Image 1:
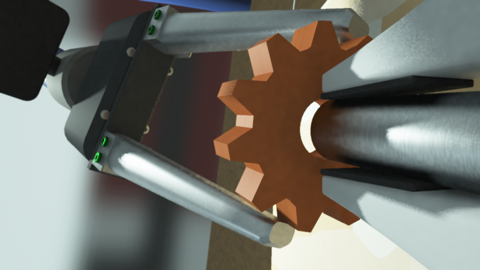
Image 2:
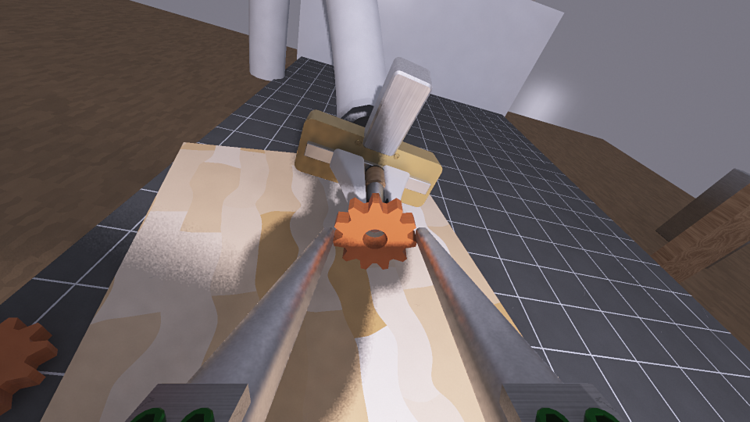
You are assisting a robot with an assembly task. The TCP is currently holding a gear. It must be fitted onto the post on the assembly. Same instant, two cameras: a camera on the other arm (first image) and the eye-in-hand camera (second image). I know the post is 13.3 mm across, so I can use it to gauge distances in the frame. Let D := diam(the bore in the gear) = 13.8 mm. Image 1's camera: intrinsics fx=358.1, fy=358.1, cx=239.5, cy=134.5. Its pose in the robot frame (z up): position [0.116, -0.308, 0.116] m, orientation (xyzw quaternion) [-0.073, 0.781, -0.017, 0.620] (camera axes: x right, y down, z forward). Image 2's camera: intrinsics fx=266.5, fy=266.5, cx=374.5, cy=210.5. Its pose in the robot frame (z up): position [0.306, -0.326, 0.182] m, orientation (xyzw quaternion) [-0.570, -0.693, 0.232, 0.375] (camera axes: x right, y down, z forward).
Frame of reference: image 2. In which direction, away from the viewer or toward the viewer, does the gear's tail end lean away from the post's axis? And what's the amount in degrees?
0 degrees

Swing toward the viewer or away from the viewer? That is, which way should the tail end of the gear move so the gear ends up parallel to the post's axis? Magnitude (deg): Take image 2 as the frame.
0 degrees
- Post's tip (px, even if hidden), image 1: (332, 129)
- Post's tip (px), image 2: (375, 226)

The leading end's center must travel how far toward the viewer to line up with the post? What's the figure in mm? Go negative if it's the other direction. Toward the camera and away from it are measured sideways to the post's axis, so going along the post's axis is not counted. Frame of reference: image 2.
0
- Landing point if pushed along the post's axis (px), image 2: (375, 226)
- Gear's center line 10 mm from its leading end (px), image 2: (375, 238)
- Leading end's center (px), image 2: (375, 228)
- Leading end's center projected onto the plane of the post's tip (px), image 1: (332, 129)
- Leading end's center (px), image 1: (327, 128)
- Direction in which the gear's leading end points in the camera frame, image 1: [0.33, 0.07, -0.94]
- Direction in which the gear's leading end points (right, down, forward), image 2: [0.00, -0.54, 0.84]
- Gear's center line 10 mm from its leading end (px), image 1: (305, 126)
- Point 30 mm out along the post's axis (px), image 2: (375, 261)
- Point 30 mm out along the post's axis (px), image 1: (274, 124)
